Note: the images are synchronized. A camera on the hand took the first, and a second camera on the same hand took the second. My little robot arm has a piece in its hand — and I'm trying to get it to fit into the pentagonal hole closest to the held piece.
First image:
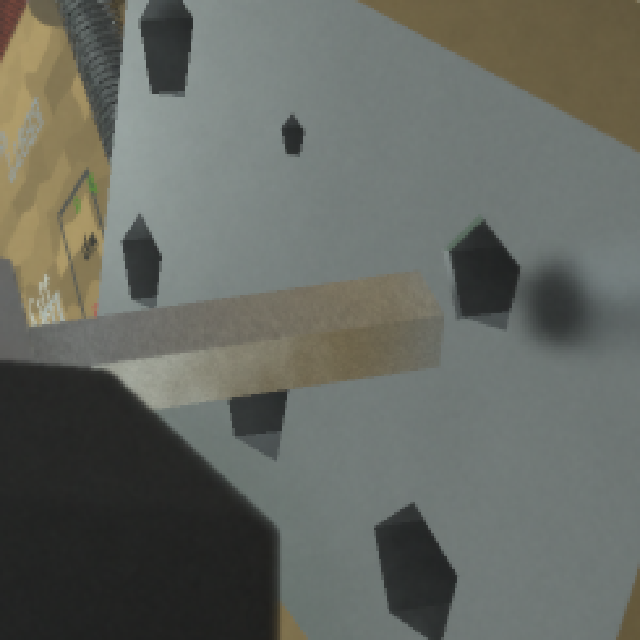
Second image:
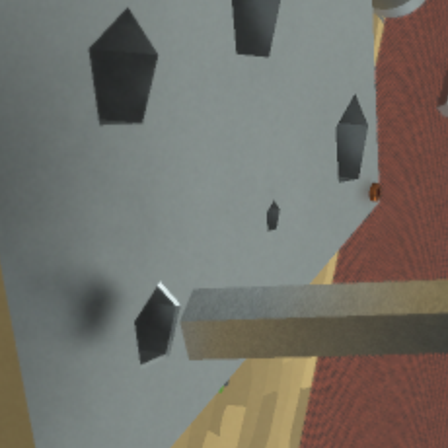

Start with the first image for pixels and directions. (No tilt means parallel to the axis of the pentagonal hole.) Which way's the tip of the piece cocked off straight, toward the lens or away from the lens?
Toward
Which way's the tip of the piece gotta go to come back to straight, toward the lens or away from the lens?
Away
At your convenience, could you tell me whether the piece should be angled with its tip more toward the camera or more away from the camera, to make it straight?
Away
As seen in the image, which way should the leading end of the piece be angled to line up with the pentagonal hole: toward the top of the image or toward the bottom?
bottom
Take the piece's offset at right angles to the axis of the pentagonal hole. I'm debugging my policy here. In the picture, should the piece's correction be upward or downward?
Upward
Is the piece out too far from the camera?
No
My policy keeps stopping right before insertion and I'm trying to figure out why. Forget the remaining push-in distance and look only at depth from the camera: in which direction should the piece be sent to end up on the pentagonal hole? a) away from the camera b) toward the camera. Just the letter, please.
a
